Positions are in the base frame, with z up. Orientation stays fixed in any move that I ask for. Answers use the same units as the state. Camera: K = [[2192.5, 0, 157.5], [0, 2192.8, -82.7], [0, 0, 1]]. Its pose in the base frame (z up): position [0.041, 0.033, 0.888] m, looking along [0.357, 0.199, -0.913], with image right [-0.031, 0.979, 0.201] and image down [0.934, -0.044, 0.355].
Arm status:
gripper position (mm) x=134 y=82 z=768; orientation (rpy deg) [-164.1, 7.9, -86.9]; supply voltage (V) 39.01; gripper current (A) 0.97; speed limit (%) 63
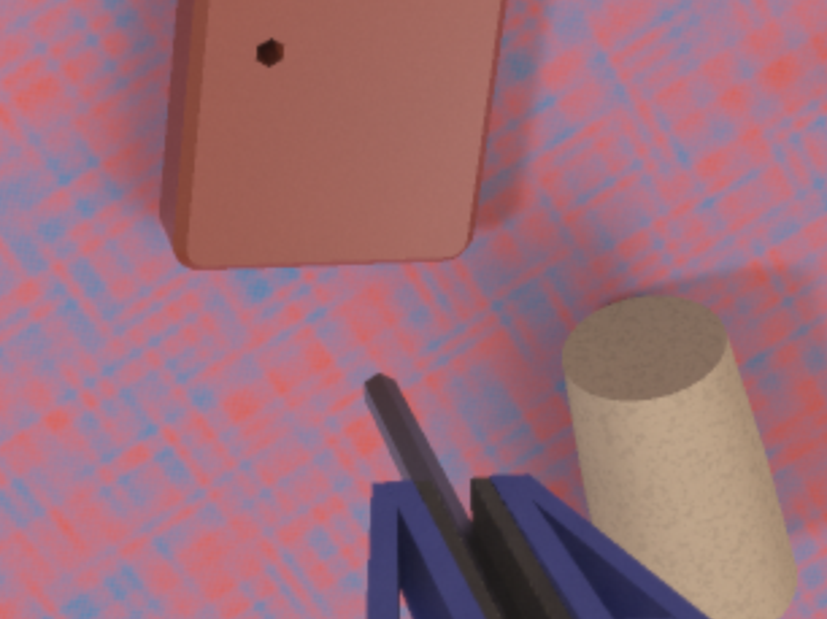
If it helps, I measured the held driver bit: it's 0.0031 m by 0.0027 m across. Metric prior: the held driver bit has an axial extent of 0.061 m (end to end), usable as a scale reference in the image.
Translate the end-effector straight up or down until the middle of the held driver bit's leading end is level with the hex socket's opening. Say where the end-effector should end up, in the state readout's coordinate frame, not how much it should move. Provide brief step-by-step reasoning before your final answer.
Now at x=134 y=82 z=768
Move by x=0 y=0 z=-50
x: 134 + 0 = 134
y: 82 + 0 = 82
z: 768 - 50 = 718
Answer: x=134 y=82 z=718
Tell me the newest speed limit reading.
63%
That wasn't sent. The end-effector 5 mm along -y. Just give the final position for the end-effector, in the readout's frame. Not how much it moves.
x=134 y=77 z=768
